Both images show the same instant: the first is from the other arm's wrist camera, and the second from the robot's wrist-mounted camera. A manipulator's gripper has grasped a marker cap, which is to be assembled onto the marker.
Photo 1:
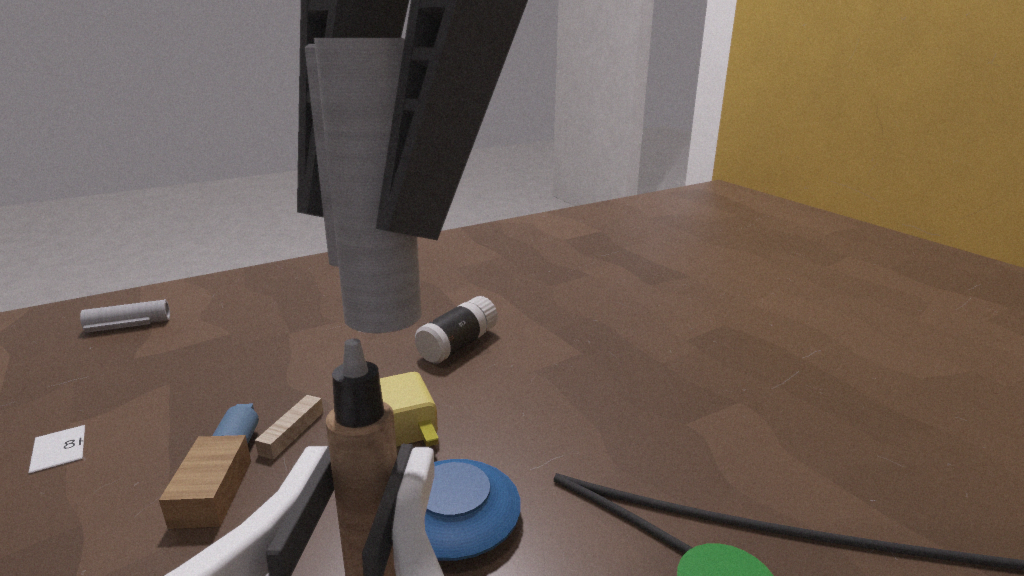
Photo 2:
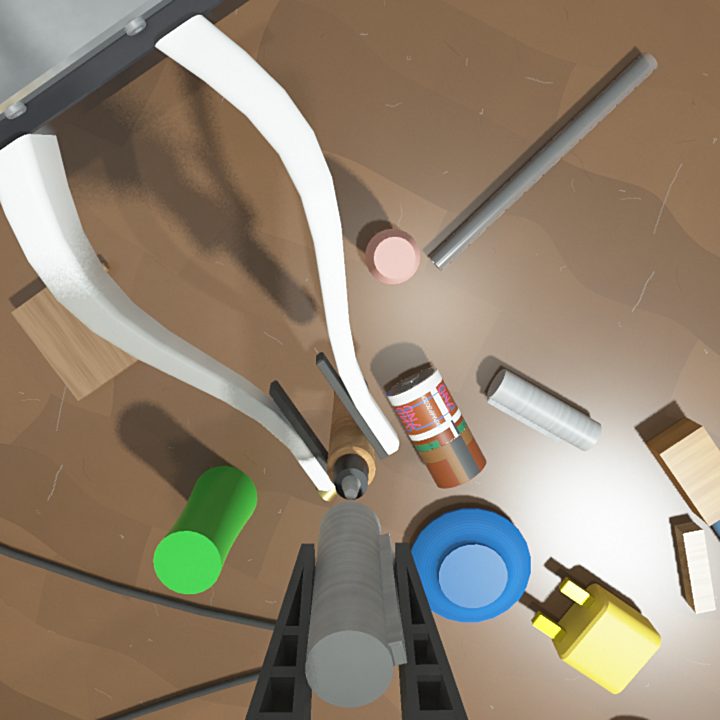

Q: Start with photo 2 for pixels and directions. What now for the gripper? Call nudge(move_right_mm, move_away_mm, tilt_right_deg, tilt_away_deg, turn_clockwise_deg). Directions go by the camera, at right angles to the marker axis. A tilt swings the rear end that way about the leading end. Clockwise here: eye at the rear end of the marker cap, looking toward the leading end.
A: nudge(0.2, -8.5, 0, 0, 0)
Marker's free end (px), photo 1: (352, 341)
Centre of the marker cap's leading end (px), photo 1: (383, 317)
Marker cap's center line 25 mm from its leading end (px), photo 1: (373, 195)
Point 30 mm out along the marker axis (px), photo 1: (336, 187)
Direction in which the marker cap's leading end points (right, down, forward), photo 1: [0.00, 0.93, 0.37]
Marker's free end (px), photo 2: (351, 494)
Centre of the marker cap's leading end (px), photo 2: (350, 529)
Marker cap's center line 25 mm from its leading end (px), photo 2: (349, 583)
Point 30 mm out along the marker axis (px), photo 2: (350, 554)
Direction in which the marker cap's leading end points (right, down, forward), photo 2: [-0.01, -0.22, 0.98]
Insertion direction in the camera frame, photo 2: [-0.01, -0.22, 0.98]
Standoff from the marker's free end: 2.0 mm
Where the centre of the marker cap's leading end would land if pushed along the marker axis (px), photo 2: (350, 525)
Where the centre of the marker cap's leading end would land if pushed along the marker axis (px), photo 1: (384, 326)
